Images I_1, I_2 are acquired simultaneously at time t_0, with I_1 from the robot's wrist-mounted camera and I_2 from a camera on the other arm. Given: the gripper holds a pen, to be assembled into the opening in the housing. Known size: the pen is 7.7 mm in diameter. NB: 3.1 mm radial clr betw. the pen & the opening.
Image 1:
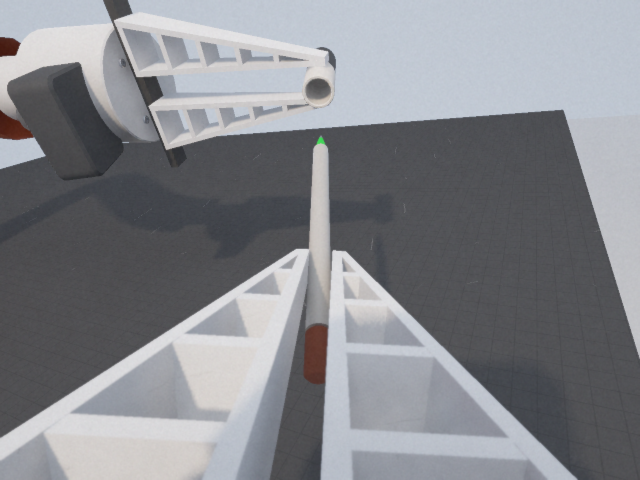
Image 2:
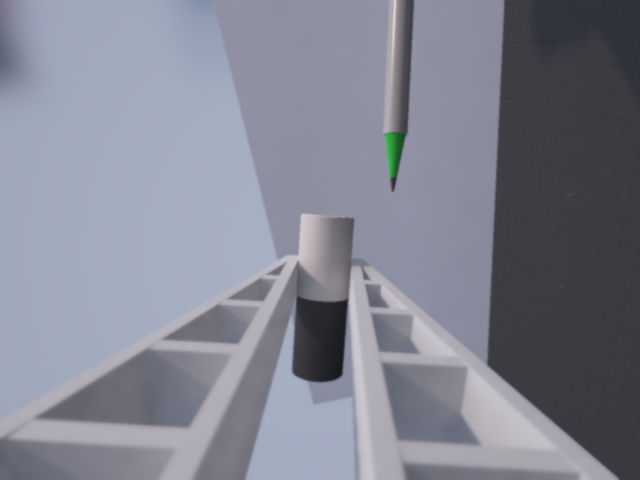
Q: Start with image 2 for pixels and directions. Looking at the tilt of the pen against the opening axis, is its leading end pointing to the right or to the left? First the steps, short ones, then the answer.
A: Leading end at [392, 191]
50 mm back along its center line: [400, 33]
If it were straight, that would be at [406, 30]
The difference has a component of 5.2 px to the left
At about 3.2 px/mm, that's 5.2 / 3.2 = 1.6 mm
Its back end leans asin(1.6 / 50) = 2° that way, so its leading end points to the right
So: Right
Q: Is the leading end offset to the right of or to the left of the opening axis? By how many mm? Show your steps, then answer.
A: Leading end at [392, 191], opening at [328, 215]
Gap along the axis ≈ 9.1 mm
Pushed straight in, it lands at [390, 220]
Its miss has a component of 62.5 px to the right
Scale that way ≈ 3.06 px/mm
Offset = 62.5 / 3.06 = 20.4 mm
So: Right, 20.4 mm
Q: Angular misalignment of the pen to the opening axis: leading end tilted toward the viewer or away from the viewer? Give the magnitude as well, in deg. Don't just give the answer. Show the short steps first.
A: Leading end at [392, 191]
50 mm back along its center line: [400, 33]
If it were straight, that would be at [406, 30]
The difference has a component of 3.1 px away from the viewer
At about 1.55 px/mm, that's 3.1 / 1.55 = 2.0 mm
Its back end leans asin(2.0 / 50) = 2° that way, so its leading end points toward the viewer
So: Toward, 2°
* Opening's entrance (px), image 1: [318, 92]
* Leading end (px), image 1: [320, 135]
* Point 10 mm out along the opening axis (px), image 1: [317, 99]
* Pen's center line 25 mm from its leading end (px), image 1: [320, 156]
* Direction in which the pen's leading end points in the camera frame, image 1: [-0.02, -0.64, 0.76]
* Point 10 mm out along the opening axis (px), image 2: [330, 185]
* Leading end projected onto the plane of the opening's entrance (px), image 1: [321, 128]
